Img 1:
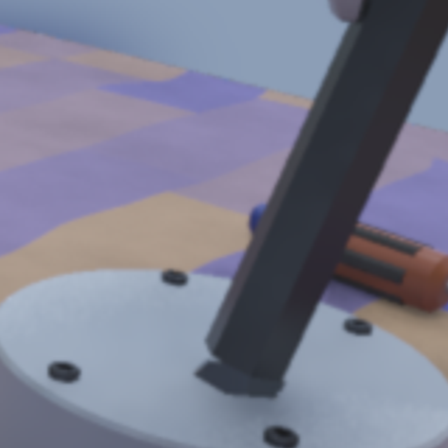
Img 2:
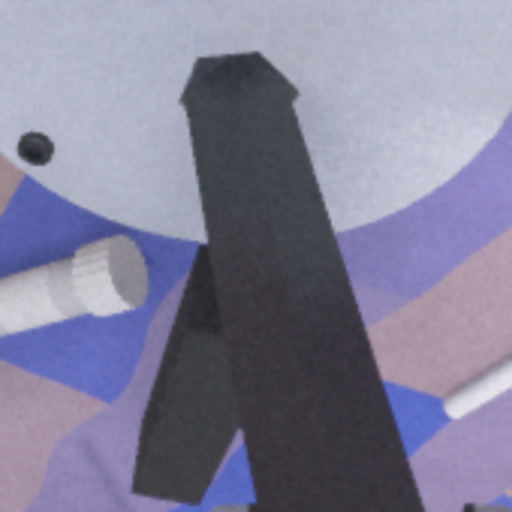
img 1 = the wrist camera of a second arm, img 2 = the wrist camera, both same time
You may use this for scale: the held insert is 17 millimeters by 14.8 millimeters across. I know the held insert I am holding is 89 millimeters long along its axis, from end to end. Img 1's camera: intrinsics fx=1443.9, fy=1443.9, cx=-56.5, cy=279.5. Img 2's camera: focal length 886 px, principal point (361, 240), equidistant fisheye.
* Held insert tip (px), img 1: (242, 361)
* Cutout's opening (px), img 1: (239, 378)
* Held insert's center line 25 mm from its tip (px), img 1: (296, 244)
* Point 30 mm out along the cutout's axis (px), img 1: (269, 232)
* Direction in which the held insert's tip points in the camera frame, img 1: [-0.35, 0.89, 0.28]
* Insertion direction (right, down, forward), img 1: [-0.11, 0.93, 0.35]
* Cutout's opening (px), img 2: (238, 98)
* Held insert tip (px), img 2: (236, 105)
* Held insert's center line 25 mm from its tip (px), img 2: (262, 216)
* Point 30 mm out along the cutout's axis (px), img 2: (215, 245)
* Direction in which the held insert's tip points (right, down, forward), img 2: [-0.24, -0.68, 0.69]
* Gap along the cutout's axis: 3 mm
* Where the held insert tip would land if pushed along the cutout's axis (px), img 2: (238, 92)
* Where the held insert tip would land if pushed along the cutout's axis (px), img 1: (239, 376)
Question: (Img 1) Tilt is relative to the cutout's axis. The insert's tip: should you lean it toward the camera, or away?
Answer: away
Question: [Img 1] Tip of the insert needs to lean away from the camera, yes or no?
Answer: Yes
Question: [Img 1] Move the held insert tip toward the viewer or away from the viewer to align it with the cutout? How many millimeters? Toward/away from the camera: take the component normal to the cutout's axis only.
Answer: 1 mm toward
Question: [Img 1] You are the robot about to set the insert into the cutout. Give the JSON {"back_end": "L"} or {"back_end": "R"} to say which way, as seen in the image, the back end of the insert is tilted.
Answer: {"back_end": "R"}
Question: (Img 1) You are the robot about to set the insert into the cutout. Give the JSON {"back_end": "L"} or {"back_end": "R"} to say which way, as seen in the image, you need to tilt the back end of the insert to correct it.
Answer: {"back_end": "L"}
